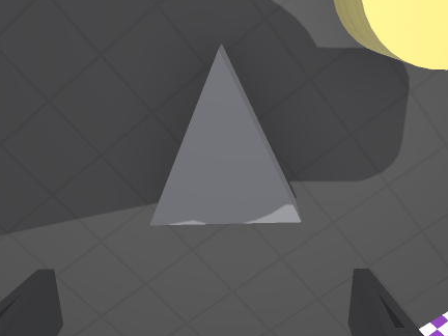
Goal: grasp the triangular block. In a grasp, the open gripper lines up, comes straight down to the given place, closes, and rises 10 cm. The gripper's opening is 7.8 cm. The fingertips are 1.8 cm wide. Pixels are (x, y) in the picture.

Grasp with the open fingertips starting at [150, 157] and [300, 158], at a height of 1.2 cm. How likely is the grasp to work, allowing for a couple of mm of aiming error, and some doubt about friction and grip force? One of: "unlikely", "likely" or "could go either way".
likely
